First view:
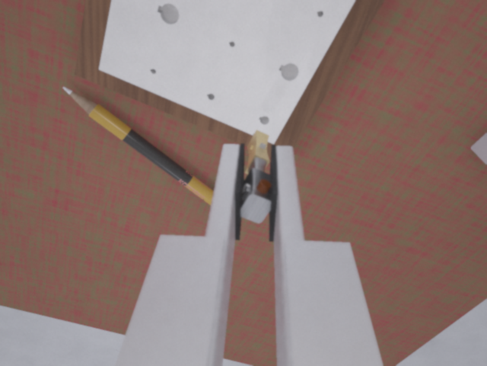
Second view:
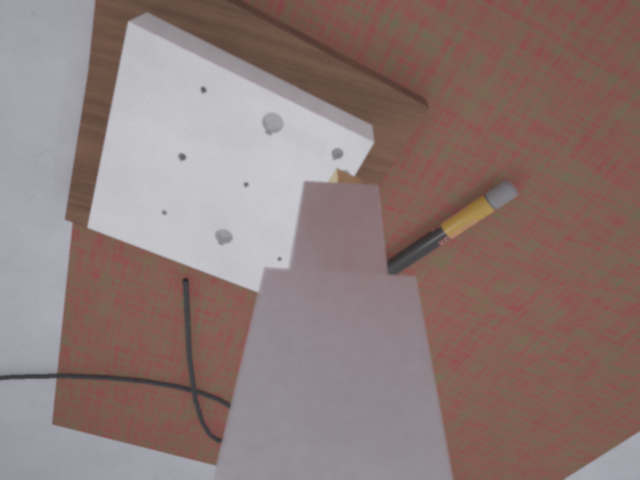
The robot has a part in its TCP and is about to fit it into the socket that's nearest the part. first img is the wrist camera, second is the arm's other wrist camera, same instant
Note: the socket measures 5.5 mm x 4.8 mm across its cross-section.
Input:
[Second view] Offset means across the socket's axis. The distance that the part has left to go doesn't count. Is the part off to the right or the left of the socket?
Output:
It's off to the right.
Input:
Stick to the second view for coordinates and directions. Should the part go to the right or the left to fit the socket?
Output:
It should go to the left.
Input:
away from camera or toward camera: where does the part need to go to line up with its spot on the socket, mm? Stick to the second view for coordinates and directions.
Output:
toward camera, 3.1 mm
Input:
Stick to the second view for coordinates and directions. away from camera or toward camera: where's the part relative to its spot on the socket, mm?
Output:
away from camera, 3.1 mm
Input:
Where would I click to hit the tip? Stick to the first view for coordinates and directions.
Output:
(258, 136)
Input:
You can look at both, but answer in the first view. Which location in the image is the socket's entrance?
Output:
(264, 120)
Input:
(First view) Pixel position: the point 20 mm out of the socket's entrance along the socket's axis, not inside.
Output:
(264, 138)
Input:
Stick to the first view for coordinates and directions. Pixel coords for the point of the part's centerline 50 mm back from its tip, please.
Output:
(256, 198)
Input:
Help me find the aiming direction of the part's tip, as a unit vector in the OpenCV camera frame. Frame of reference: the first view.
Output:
[0.04, -0.59, 0.80]
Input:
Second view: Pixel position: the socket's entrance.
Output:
(337, 153)
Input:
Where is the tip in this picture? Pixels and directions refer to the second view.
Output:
(344, 174)
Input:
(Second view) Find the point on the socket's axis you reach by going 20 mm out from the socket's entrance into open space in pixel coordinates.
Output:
(336, 177)
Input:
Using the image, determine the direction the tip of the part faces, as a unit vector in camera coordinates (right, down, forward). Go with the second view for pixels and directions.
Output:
[0.05, -0.60, 0.80]
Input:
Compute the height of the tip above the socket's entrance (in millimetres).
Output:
11.5 mm
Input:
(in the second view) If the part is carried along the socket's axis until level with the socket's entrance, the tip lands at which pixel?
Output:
(344, 161)
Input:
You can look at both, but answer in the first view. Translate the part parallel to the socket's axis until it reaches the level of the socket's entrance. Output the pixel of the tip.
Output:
(258, 125)
